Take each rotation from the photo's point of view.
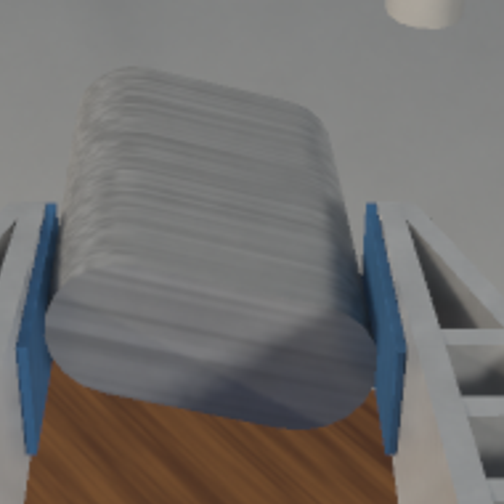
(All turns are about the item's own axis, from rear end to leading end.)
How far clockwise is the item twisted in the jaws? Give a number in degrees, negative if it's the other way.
15.1
